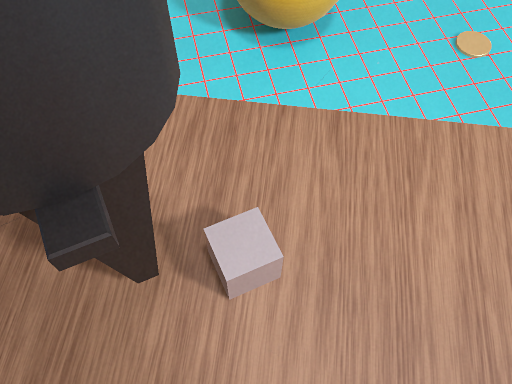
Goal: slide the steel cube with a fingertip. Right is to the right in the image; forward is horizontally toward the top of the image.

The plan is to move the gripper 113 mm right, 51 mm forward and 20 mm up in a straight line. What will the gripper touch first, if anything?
The steel cube
